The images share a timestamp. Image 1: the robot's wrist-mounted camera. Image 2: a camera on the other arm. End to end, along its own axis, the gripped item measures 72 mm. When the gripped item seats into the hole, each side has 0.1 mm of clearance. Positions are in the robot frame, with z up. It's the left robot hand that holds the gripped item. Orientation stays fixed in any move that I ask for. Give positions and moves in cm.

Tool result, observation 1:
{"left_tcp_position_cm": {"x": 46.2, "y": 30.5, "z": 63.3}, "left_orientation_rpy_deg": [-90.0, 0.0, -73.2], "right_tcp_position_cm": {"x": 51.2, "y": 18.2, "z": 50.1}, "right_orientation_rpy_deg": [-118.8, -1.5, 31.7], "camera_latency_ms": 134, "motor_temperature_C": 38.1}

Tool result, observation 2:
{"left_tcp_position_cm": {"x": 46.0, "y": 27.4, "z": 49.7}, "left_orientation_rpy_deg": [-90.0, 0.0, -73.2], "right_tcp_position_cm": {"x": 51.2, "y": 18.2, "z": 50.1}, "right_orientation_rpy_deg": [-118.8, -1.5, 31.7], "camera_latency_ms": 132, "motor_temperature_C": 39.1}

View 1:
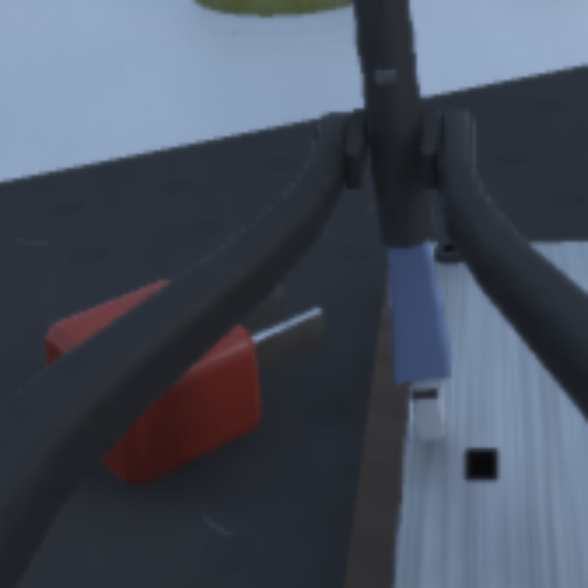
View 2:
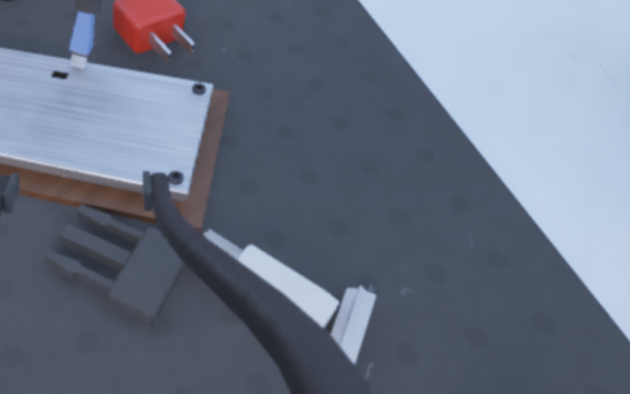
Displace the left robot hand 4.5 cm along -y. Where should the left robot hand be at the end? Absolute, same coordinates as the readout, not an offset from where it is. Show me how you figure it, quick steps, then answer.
Now at {"x": 46.0, "y": 27.4, "z": 49.7}
Move by {"x": 0.0, "y": -4.5, "z": 0.0}
x: 46.0 + 0.0 = 46.0
y: 27.4 - 4.5 = 22.9
z: 49.7 + 0.0 = 49.7
Answer: {"x": 46.0, "y": 22.9, "z": 49.7}
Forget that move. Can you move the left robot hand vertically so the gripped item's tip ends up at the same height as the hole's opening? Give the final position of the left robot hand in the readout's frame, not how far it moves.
{"x": 46.0, "y": 27.4, "z": 49.6}
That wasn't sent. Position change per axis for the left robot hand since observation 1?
{"x": -0.2, "y": -3.1, "z": -13.6}
